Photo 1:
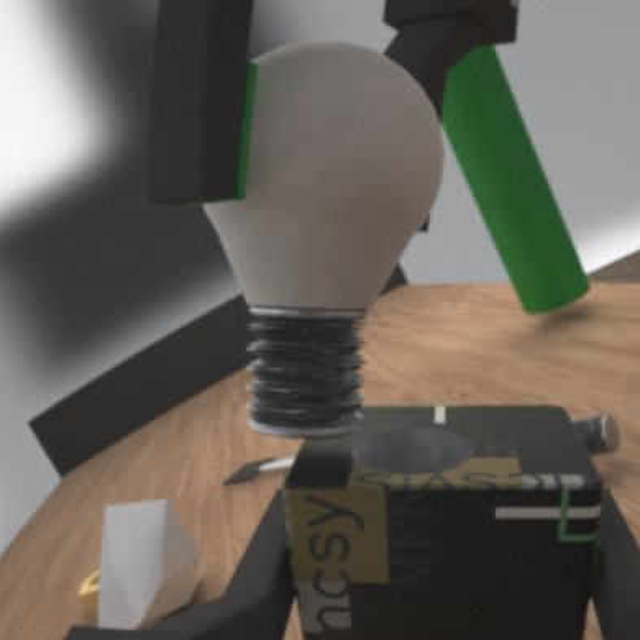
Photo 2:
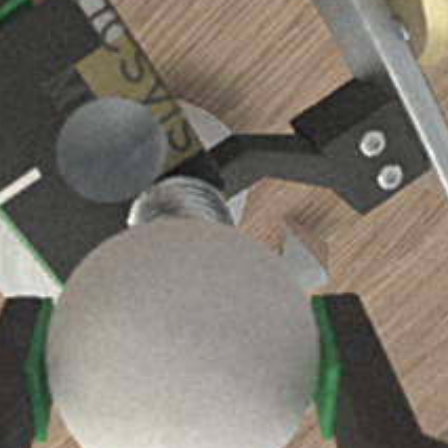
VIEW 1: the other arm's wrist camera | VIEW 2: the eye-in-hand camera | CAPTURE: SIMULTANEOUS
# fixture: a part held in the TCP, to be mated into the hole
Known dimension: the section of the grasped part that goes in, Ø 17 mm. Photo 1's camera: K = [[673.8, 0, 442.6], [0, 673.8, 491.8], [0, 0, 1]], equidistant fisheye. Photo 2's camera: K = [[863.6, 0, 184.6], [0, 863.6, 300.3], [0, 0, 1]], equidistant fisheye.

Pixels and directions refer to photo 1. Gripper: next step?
Tilt the part's rear end 6 degrees left and 8 degrees toward the camera, pivoting on its leading end. Shift the part 15.3 mm right and 0.9 mm away from the camera. Then slide it straight in.
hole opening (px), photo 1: x=412, y=449
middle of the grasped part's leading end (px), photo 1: x=304, y=426
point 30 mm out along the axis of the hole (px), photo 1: x=409, y=240
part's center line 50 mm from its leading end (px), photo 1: x=328, y=73
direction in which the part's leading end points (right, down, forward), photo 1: [-0.08, 0.95, 0.29]
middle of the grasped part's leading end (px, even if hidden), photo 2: x=181, y=222
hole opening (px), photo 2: x=111, y=151
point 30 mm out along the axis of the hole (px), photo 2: x=136, y=230
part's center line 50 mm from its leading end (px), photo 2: x=183, y=419
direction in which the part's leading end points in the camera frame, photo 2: [-0.01, -0.51, 0.86]
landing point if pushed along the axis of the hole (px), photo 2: x=176, y=210
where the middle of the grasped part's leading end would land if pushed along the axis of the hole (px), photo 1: x=307, y=457
